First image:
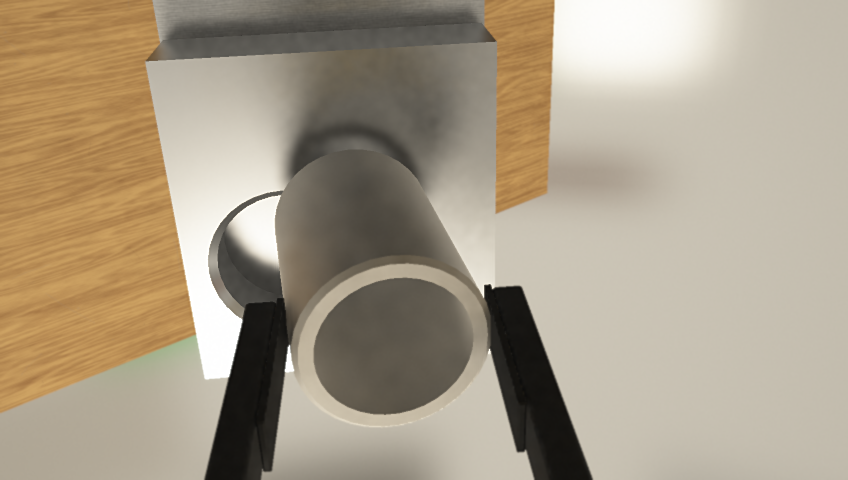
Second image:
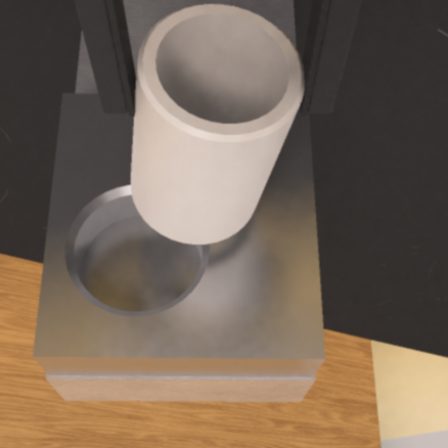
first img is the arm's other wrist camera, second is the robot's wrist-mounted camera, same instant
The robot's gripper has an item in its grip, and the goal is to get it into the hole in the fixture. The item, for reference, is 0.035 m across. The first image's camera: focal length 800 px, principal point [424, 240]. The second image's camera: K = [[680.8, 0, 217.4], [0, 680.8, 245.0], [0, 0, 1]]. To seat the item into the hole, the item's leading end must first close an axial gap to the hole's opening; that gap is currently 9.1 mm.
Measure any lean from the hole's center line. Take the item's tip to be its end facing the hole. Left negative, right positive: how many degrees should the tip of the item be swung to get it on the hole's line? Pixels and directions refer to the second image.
6°
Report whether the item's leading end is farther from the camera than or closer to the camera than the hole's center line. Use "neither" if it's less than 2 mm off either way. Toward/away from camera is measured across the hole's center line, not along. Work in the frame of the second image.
farther
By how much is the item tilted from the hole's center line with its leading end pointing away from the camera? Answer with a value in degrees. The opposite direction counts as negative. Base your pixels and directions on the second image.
1
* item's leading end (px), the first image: [353, 222]
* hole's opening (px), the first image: [291, 265]
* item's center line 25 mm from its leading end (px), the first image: [370, 275]
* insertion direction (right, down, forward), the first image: [-0.10, -0.45, 0.89]
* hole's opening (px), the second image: [137, 247]
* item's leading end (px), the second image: [195, 185]
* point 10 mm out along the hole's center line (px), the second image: [134, 232]
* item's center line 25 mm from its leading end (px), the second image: [207, 135]
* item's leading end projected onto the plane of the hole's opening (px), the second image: [195, 201]
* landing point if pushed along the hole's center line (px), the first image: [352, 206]
